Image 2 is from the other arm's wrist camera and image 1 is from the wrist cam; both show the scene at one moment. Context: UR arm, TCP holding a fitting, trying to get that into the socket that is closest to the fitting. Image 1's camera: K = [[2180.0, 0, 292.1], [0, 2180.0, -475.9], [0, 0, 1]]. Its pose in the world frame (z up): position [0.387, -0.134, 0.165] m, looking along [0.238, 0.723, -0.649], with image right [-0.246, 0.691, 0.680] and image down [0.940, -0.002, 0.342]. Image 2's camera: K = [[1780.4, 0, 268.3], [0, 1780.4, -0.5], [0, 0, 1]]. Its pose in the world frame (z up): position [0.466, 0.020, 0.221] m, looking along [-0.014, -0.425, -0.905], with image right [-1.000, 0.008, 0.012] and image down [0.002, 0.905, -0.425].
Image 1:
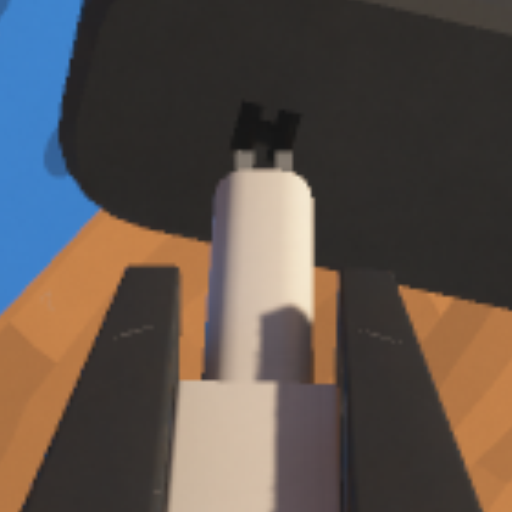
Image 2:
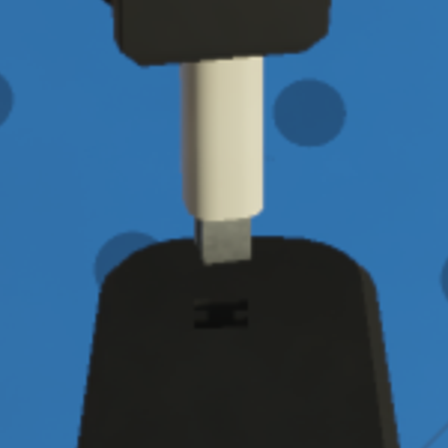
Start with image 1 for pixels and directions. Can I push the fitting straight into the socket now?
Not yet. Turn the fitting 13 deg clockwise, as seen from its rear end. Then push it straight in.
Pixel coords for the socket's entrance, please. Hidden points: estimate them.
[264, 134]
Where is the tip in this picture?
[264, 175]
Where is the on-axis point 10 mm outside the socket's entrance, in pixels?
[262, 209]
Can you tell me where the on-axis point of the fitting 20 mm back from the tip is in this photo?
[258, 347]
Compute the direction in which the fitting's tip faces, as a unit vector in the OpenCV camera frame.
[0.00, -0.24, 0.97]
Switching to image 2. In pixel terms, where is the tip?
[222, 251]
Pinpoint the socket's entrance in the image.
[220, 313]
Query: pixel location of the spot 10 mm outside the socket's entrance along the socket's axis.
[220, 205]
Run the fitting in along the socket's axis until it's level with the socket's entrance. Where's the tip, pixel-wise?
[222, 313]
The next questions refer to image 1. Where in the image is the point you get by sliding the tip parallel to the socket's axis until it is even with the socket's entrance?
[265, 132]
